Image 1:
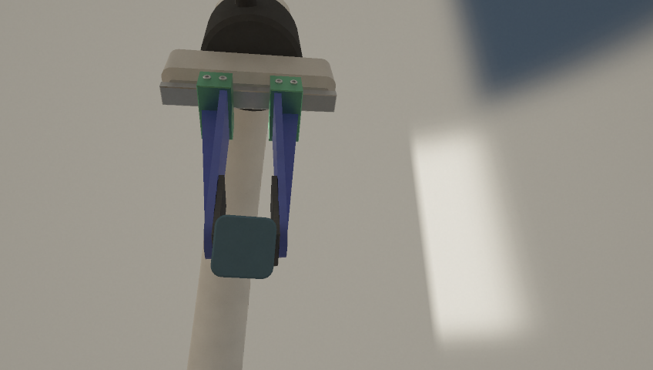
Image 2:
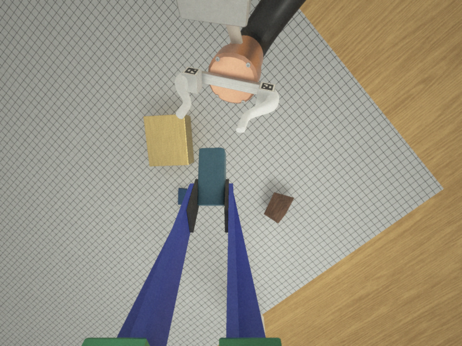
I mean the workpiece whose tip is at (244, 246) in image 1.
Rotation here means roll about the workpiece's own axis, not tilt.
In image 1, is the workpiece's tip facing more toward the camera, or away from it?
toward
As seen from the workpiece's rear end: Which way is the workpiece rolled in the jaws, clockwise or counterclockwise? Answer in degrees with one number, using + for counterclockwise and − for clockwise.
+4
